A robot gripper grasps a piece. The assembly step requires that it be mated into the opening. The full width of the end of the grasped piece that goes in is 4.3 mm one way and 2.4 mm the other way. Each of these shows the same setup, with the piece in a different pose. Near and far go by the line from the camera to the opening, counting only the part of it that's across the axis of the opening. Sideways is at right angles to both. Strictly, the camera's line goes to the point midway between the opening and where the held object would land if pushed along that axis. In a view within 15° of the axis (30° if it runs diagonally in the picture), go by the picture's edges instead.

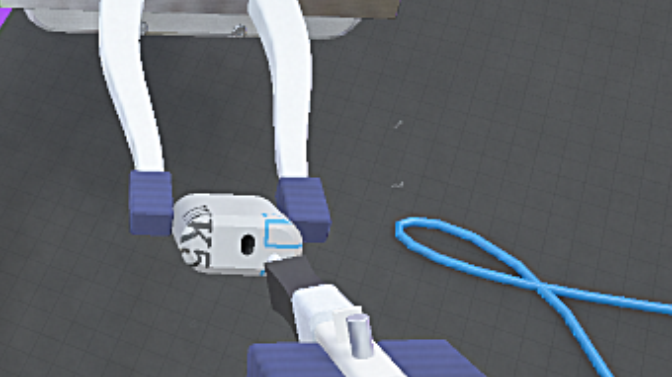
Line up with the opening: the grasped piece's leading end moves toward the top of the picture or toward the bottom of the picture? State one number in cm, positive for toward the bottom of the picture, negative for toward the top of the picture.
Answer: 0.3

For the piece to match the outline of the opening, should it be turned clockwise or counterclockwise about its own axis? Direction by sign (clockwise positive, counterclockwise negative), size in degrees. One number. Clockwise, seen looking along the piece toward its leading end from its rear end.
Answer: 15

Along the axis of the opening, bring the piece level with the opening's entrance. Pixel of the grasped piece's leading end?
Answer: (248, 230)

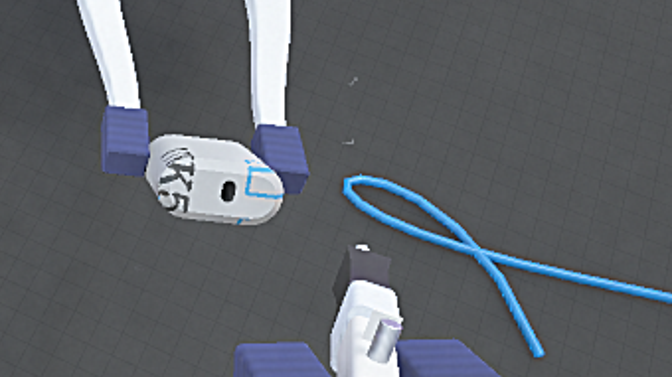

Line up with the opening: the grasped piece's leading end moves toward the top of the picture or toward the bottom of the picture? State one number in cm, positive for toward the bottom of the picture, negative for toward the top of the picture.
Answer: -0.6

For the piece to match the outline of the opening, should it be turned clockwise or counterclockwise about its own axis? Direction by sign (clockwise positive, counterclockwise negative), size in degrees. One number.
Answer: -7

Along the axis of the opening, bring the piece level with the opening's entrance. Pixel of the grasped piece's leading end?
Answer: (315, 216)

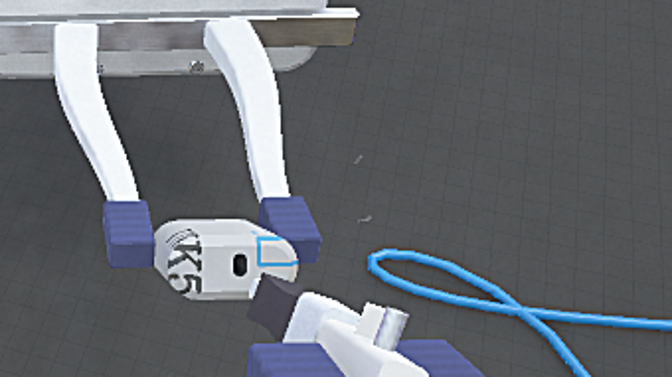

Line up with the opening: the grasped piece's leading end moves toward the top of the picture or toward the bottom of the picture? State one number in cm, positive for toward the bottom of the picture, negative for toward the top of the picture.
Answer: -0.2

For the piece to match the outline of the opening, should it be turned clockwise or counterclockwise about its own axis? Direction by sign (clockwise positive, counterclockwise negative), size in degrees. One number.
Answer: -20

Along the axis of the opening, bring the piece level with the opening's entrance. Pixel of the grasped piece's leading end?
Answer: (239, 276)

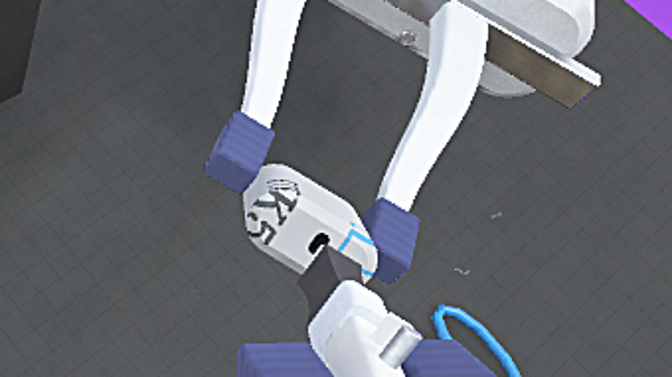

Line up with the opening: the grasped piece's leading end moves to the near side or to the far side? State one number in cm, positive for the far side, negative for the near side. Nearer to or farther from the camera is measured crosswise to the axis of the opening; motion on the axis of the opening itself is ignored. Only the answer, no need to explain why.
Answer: 0.0

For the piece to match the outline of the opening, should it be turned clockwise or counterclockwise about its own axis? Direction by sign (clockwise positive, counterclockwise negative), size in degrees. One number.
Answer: 0

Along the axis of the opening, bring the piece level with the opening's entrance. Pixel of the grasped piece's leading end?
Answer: (318, 245)

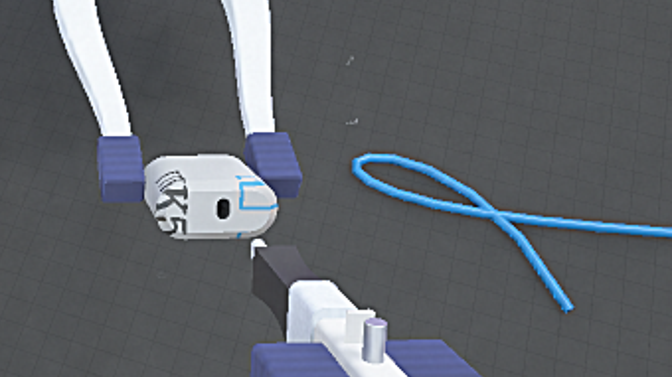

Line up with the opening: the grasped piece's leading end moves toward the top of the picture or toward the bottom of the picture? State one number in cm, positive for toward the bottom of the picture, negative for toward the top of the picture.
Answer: 0.0

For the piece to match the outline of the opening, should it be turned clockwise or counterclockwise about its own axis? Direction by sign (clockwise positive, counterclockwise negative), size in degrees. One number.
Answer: 0

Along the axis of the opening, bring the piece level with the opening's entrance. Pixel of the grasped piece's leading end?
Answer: (223, 208)

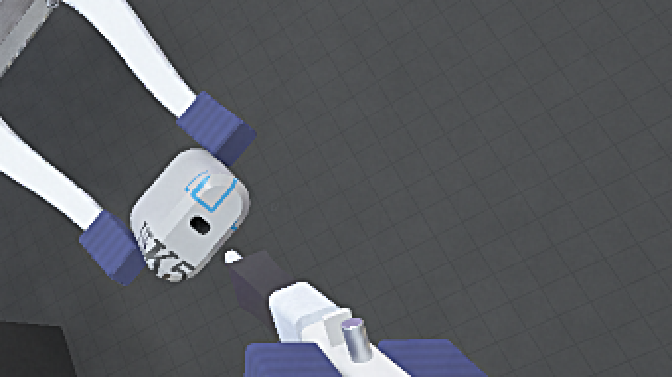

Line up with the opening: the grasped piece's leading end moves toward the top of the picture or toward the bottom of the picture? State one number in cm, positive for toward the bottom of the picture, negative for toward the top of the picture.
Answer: -0.1

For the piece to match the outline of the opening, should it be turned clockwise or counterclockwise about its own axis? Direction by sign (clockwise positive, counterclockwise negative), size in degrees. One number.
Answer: -32

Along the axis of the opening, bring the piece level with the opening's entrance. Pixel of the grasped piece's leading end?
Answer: (209, 227)

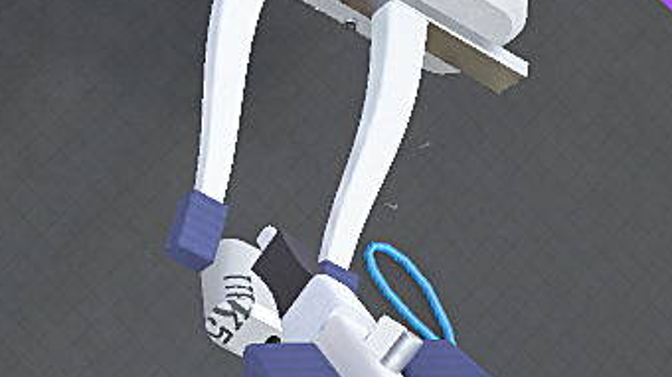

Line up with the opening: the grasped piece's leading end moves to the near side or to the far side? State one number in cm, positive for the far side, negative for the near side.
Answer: 3.5

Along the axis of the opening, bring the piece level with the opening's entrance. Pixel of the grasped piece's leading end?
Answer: (259, 204)

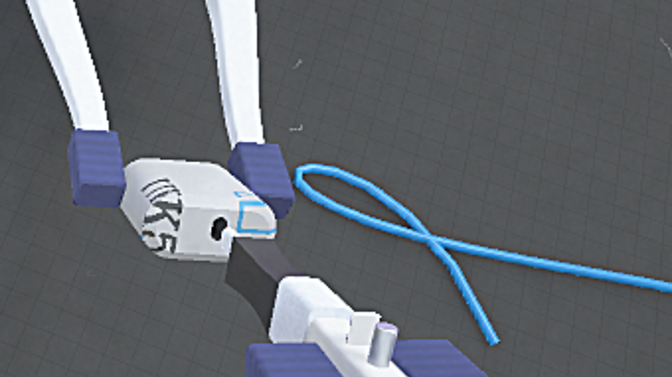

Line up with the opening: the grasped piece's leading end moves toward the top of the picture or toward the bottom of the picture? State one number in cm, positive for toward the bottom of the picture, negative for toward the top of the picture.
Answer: 0.0

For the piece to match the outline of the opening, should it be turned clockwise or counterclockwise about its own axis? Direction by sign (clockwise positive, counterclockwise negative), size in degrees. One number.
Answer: 0

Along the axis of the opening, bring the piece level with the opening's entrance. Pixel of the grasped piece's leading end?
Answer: (218, 229)
